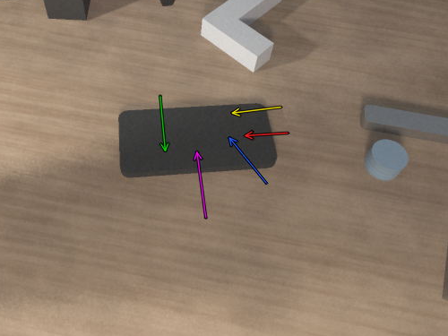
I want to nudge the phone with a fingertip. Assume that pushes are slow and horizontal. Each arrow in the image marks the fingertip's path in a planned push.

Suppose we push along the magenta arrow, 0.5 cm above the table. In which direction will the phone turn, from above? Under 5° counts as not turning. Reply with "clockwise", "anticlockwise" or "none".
none
